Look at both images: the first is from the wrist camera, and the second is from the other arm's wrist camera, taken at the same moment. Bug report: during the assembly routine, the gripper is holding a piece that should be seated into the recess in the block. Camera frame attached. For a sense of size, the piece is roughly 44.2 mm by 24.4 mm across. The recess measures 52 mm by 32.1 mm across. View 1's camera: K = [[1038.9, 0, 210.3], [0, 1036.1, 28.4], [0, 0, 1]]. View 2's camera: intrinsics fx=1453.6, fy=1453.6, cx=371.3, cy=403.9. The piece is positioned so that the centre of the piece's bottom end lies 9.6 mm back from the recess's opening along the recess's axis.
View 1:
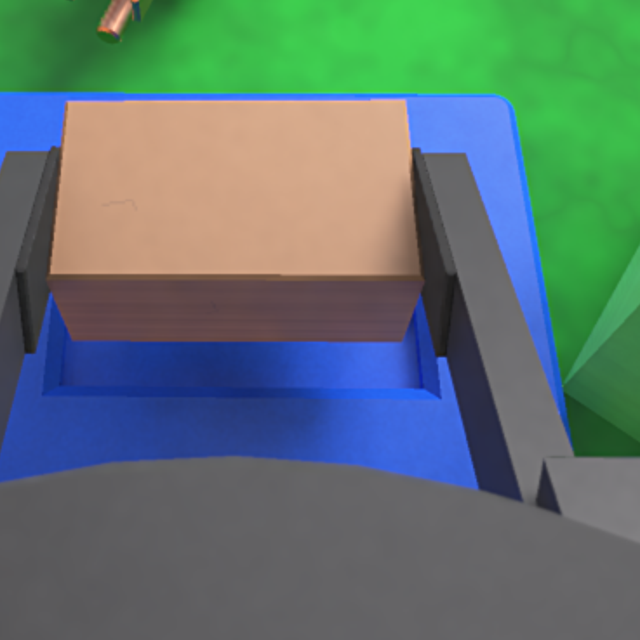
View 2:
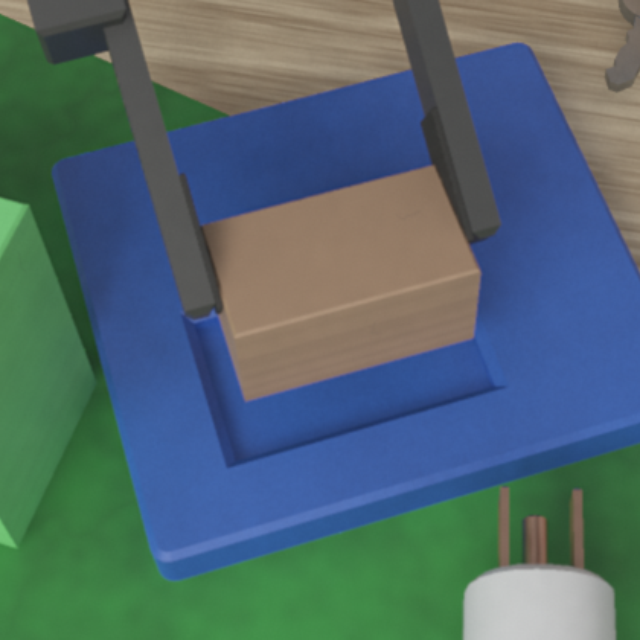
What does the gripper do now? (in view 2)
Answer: It's lined up and straight, so slide it straight in.
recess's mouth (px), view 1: (240, 274)
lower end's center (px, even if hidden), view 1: (236, 257)
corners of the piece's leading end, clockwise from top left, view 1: (91, 183), (383, 182), (397, 339), (77, 338)
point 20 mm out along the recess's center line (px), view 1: (241, 219)
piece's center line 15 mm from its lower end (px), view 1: (235, 213)
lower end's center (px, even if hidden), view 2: (341, 317)
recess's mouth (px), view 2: (341, 348)
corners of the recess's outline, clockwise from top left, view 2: (192, 317), (441, 248), (495, 380), (234, 456)
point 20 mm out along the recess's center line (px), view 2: (337, 293)
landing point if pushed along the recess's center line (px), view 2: (343, 343)
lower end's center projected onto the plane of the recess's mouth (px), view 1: (236, 281)
